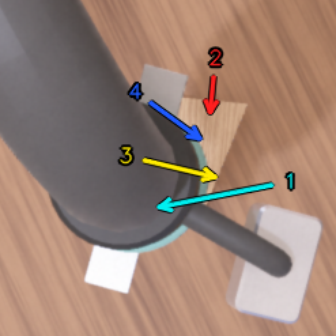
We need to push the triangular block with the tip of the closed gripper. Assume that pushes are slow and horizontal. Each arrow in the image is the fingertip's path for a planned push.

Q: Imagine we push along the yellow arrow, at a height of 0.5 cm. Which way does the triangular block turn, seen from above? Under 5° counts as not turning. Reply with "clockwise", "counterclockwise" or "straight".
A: counterclockwise
